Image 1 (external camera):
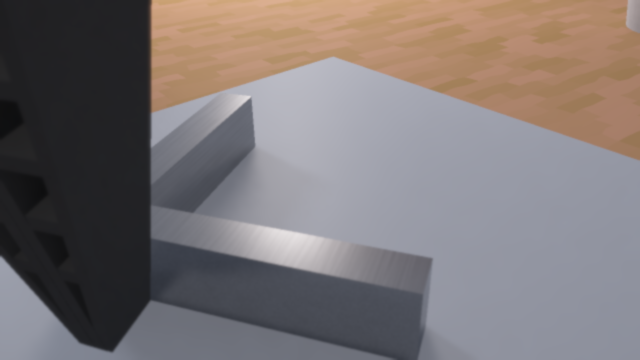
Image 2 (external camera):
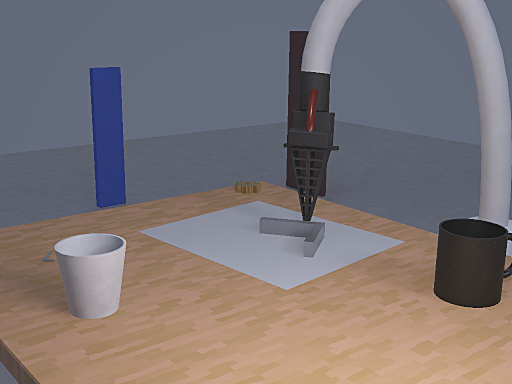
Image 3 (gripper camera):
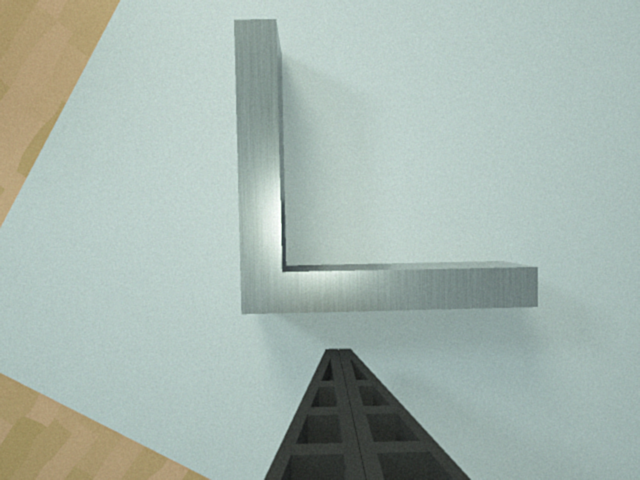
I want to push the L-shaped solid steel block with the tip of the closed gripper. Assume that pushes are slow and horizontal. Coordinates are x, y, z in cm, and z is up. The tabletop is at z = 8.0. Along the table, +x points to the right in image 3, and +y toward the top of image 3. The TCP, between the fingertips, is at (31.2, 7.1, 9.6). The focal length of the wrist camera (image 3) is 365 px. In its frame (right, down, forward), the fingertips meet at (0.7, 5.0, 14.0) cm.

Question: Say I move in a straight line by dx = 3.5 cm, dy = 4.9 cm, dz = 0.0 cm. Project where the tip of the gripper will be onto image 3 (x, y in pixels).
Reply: (428, 242)

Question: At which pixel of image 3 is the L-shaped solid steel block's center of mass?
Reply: (329, 226)

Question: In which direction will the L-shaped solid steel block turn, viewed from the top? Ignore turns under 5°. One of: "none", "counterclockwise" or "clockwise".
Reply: counterclockwise
